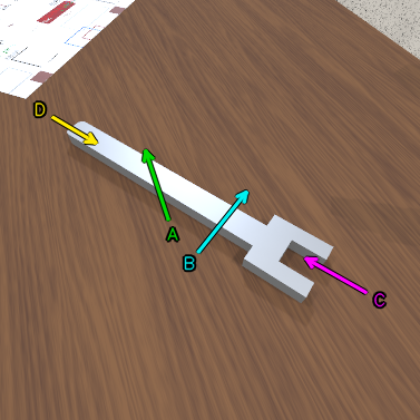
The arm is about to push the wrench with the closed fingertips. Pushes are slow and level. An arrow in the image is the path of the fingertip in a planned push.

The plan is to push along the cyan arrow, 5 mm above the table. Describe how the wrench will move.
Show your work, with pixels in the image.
The push goes from (198, 251) to (246, 192).
In the image, it goes mostly up.
The center of mass is at (189, 198).
The push's line passes right of the center of mass.
Pushing up, right of the center of mass, turns it counterclockwise.
Answer: It slides, and turns counterclockwise by about 25° (seen from above).
